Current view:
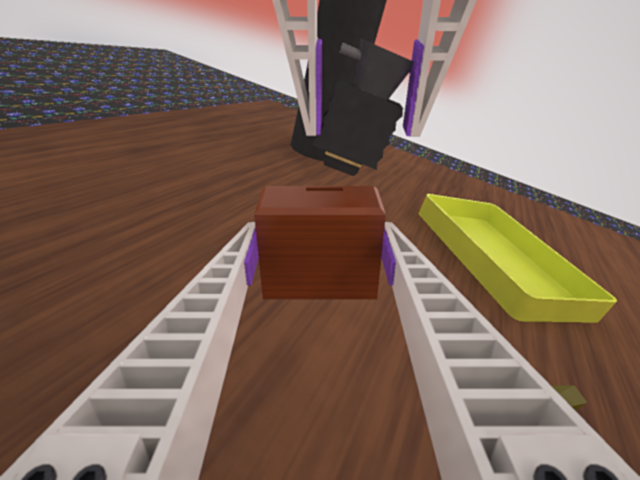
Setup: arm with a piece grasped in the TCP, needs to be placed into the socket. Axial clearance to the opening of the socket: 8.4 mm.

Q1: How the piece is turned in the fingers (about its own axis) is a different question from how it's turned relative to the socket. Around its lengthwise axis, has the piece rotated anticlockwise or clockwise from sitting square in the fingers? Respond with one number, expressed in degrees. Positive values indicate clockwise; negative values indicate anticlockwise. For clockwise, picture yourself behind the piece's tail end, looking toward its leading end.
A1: 1
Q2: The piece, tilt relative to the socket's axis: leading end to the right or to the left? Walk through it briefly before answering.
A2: Leading end at (338, 169)
30 mm back along its center line: (369, 96)
If it were straight, that would be at (340, 91)
The difference has a component of 28.9 px to the right
At about 2.74 px/mm, that's 28.9 / 2.74 = 10.5 mm
Its tail end leans asin(10.5 / 30) = 20° that way, so its leading end points to the left
Answer: left
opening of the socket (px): (324, 189)
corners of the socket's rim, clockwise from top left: (306, 187), (342, 187), (342, 190), (306, 190)
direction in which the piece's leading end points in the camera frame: [-0.35, 0.81, 0.48]
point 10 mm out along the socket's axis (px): (324, 166)
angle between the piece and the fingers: 21 deg
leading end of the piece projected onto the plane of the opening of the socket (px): (338, 188)
